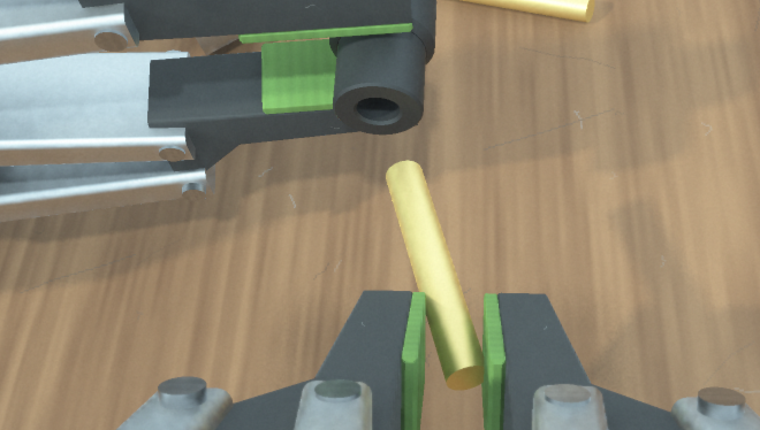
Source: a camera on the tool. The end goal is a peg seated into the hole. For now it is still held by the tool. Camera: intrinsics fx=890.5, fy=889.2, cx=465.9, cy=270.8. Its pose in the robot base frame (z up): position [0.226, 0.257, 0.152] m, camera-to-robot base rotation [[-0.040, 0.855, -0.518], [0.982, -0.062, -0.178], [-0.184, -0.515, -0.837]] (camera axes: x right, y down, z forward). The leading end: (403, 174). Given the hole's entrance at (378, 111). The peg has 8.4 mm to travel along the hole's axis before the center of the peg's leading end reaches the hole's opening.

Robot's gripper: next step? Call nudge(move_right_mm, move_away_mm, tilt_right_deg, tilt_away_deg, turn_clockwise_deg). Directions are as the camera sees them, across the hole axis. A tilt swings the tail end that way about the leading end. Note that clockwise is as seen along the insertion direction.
nudge(-4.7, -5.0, -14, 15, 0)

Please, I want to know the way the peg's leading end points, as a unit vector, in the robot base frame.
[-0.95, -0.31, -0.05]

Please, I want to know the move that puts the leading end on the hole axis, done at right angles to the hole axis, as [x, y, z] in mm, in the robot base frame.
[0.8, -3.1, 6.1]

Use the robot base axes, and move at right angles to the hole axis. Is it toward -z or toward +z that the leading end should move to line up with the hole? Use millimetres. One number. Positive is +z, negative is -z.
6

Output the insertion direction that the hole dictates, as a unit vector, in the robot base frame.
[-0.99, 0.00, 0.13]

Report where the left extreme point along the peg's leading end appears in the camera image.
(385, 176)

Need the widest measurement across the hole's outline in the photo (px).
43

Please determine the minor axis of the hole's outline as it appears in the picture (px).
24

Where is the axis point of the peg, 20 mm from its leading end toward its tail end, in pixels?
(433, 267)

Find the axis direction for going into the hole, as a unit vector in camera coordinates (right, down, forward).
[0.01, -0.92, 0.40]

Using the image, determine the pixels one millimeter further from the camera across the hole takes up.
3.5

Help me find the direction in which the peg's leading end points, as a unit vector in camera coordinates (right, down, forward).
[-0.26, -0.77, 0.59]

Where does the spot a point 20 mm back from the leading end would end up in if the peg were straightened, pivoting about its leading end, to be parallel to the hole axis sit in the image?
(398, 287)

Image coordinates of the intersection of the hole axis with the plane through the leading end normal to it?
(375, 156)

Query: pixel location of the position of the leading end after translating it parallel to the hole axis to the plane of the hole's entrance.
(406, 130)
